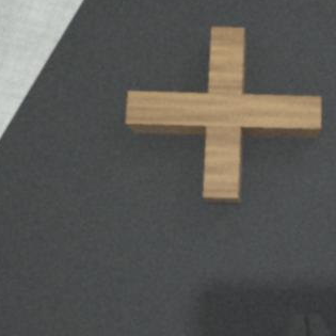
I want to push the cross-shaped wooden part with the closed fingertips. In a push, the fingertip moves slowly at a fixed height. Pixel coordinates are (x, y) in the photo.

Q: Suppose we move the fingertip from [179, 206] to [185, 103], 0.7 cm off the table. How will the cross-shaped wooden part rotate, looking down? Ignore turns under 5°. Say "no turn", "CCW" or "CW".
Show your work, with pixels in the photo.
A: In the photo, it goes mostly up.
The center of mass is at [225, 115].
The push's line passes left of the center of mass.
Pushing up, left of the center of mass, turns it clockwise.
Answer: CW
